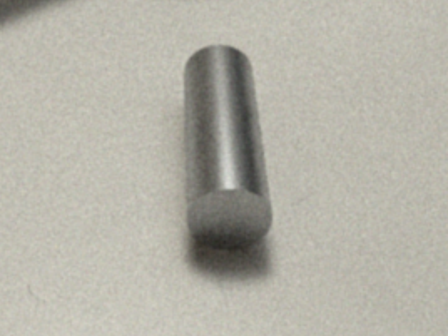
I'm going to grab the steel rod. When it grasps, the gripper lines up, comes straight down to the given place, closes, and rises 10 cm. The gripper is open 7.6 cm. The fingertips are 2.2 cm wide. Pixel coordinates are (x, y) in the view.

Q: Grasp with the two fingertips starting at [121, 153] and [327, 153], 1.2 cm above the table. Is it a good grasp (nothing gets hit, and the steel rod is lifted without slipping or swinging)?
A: Yes
